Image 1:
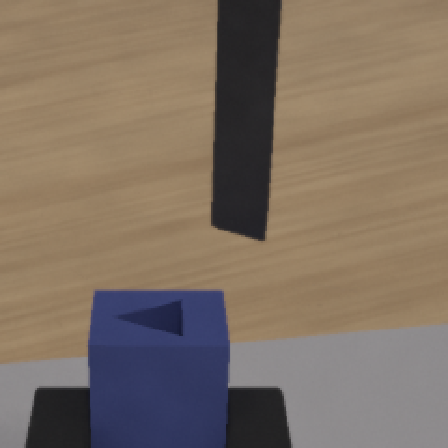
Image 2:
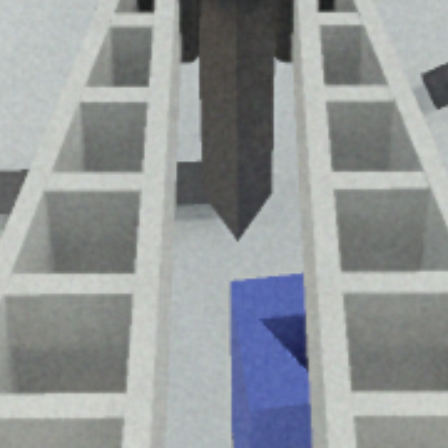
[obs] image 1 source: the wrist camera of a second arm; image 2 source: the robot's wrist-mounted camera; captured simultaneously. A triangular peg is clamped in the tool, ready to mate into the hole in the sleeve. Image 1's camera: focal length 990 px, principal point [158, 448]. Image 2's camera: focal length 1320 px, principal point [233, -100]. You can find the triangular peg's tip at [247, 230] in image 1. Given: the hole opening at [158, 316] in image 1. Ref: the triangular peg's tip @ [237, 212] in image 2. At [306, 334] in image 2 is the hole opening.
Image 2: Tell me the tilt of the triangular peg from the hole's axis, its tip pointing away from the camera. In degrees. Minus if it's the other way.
0
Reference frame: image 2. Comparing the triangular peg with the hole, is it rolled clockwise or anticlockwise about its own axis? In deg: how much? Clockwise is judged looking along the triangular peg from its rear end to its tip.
7° clockwise
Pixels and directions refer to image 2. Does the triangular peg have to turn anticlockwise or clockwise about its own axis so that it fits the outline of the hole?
Anticlockwise
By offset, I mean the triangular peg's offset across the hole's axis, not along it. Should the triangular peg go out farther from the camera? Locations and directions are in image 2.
No
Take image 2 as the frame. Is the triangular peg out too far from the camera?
Yes
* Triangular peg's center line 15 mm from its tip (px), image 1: [254, 98]
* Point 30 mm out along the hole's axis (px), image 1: [158, 42]
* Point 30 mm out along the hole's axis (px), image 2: [315, 132]
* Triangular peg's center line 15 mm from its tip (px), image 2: [236, 111]
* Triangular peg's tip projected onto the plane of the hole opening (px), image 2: [237, 261]
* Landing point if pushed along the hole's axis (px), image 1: [244, 294]
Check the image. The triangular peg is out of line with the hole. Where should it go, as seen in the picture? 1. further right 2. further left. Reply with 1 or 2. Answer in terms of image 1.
2
